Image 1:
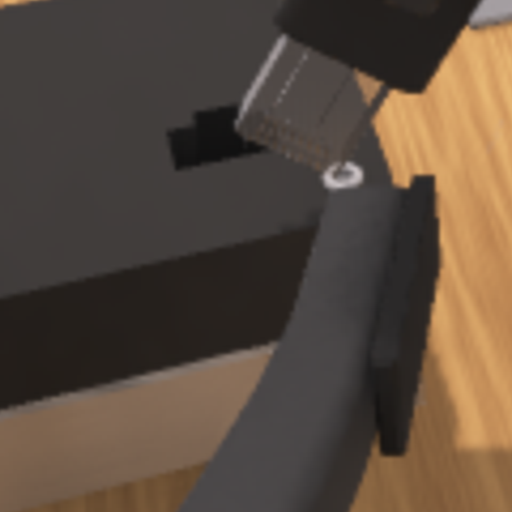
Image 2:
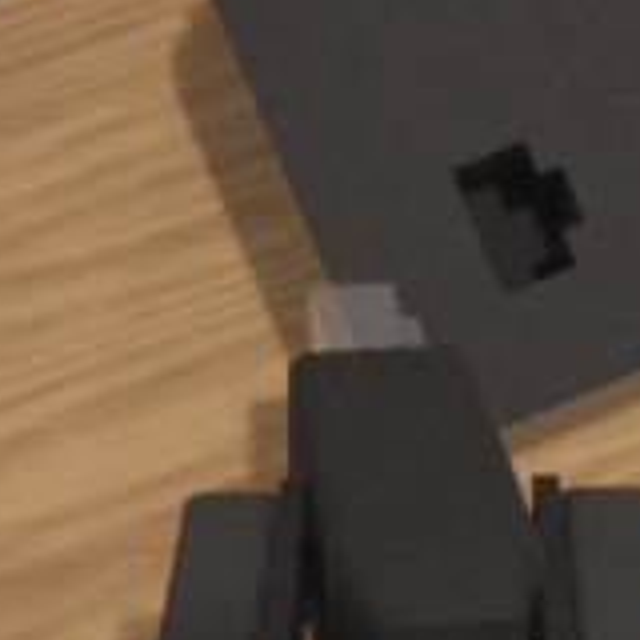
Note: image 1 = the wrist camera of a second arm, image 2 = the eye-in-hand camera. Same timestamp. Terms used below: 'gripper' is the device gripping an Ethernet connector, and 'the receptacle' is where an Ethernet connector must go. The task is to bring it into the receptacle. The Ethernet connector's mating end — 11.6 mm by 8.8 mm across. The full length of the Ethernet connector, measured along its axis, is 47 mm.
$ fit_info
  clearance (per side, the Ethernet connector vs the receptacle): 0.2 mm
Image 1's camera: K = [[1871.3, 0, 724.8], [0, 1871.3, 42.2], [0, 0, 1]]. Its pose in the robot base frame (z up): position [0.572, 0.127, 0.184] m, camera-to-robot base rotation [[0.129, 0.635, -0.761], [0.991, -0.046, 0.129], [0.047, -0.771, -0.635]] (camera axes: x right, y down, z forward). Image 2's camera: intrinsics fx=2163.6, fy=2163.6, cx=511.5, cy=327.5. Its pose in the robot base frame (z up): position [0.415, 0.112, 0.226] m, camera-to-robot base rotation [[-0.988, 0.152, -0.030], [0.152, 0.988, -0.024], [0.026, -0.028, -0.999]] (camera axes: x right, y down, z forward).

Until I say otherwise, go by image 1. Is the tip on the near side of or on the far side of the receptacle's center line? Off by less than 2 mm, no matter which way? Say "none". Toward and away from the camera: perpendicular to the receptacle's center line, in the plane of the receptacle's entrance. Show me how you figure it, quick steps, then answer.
Tip at (289, 140), receptacle at (224, 139)
Gap along the axis ≈ 13.3 mm
Pushed straight in, it lands at (301, 229)
Its miss has a component of 101.0 px to the near side
Scale that way ≈ 6.05 px/mm
Offset = 101.0 / 6.05 = 16.7 mm
Answer: Near side

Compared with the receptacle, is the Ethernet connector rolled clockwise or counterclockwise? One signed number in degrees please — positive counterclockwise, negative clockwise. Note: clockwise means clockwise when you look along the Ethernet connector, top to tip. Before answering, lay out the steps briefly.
Across its tip, its midline runs from (238, 116) to (339, 163)
Matched to the receptacle, that would run from (238, 129) to (338, 150)
So it's rolled about 22° clockwise
Answer: -22

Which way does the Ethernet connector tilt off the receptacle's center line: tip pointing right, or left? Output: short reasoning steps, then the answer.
Tip at (289, 140)
10 mm back along its center line: (331, 69)
If it were straight, that would be at (279, 67)
The difference has a component of 51.9 px right
At about 9.97 px/mm, that's 51.9 / 9.97 = 5.2 mm
Its top leans asin(5.2 / 10) = 31° that way, so its tip points left
Answer: Left
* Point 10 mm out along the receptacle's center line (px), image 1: (213, 73)
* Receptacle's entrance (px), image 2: (513, 218)
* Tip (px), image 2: (350, 347)
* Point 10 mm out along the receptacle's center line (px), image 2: (516, 208)
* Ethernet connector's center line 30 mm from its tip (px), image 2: (408, 550)
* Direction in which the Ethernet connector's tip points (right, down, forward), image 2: [-0.20, -0.46, 0.86]
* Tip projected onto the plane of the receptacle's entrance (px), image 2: (357, 350)
